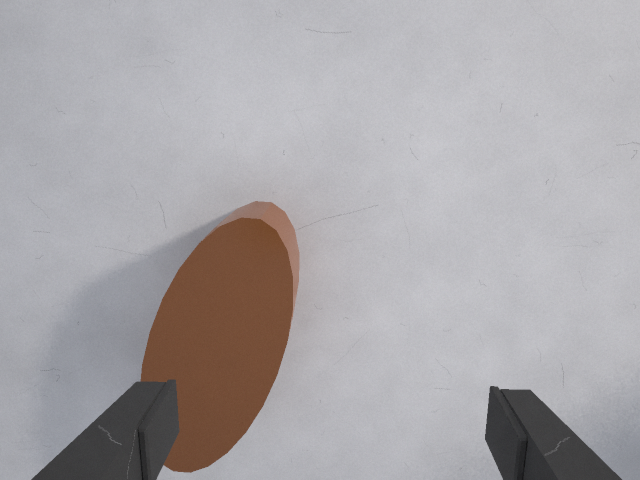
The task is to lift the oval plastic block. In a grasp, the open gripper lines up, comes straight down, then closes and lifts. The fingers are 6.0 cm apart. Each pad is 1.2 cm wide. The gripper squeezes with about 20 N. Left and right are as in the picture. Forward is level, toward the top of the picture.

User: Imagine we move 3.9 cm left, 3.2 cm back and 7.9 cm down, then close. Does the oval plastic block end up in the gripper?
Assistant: Yes.
